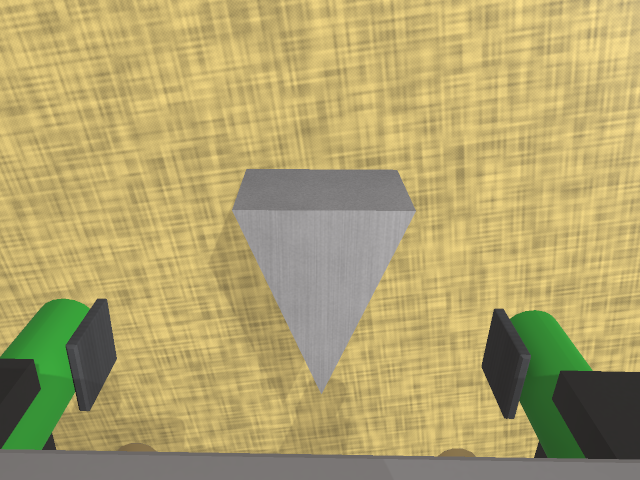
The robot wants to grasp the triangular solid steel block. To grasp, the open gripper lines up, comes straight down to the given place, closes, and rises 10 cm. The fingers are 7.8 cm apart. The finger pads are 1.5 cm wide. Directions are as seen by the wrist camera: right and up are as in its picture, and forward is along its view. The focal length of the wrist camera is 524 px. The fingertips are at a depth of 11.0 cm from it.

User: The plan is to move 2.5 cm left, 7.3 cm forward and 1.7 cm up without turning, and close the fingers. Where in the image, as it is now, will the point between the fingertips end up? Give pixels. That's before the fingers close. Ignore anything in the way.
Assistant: (237, 247)

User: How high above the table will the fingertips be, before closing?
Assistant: 1.5 cm

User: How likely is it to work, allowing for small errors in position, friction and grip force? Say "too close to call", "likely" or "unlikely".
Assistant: unlikely

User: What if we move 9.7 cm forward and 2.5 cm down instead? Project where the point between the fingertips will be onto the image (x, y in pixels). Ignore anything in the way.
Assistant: (310, 353)

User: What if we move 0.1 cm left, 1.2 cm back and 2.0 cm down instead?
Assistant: (292, 452)

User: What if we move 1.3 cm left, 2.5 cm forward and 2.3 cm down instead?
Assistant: (254, 404)
